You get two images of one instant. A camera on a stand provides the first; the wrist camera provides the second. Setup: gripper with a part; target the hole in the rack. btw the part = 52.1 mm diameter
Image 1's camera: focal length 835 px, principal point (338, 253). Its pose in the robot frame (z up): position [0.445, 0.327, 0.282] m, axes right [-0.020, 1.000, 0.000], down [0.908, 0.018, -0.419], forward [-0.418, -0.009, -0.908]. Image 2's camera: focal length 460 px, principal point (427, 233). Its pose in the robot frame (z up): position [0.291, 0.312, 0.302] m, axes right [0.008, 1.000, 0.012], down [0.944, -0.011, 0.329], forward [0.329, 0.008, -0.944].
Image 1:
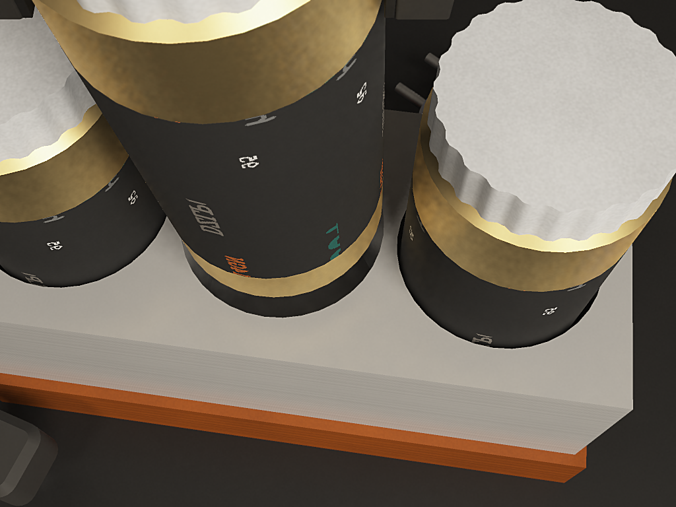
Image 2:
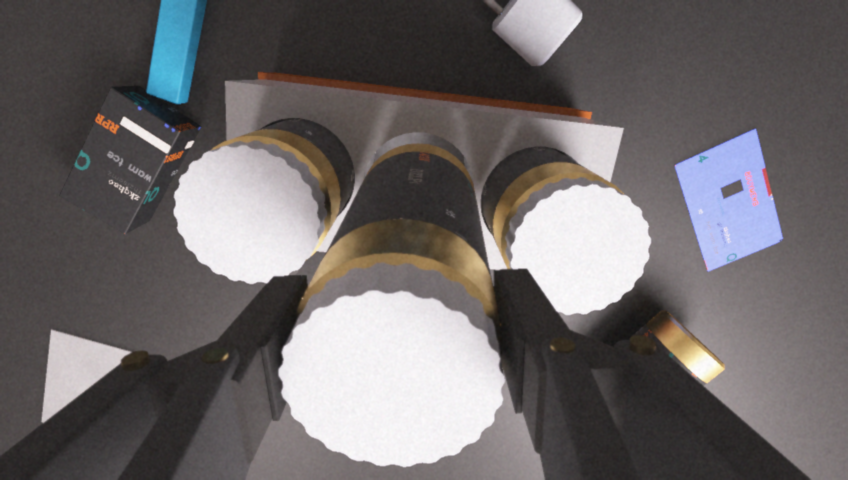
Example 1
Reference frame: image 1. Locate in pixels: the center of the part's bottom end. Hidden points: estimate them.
(279, 201)

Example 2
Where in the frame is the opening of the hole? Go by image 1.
(282, 222)

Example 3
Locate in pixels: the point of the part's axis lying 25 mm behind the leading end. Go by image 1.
(267, 157)

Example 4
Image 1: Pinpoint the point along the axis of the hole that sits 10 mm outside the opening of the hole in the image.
(280, 204)

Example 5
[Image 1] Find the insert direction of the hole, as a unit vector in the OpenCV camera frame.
[0.00, 0.42, 0.91]

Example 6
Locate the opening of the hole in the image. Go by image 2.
(418, 188)

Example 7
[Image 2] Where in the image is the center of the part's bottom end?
(418, 198)

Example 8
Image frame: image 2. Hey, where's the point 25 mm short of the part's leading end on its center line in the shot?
(415, 218)

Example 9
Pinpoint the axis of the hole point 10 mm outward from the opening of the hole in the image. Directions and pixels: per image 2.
(418, 193)

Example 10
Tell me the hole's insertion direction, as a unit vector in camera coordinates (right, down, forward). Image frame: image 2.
[-0.01, -0.33, 0.94]

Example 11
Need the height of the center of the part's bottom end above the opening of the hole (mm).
13.8 mm

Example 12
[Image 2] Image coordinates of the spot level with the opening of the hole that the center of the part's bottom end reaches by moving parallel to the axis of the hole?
(418, 190)

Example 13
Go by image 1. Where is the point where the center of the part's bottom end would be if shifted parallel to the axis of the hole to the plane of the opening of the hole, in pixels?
(283, 225)

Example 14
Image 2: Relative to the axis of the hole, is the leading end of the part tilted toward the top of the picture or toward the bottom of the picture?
up

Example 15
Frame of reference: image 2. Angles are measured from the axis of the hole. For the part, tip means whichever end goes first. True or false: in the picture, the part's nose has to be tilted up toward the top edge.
False

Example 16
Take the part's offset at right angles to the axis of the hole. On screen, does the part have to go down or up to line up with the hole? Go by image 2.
Up

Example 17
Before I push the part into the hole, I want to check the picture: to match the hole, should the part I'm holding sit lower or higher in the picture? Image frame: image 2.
higher

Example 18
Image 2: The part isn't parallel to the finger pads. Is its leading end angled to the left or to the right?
right

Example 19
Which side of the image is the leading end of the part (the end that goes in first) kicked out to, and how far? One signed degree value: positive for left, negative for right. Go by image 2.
-2°

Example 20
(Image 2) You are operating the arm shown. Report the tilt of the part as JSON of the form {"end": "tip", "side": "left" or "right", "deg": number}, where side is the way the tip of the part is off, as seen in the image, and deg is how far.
{"end": "tip", "side": "right", "deg": 2}
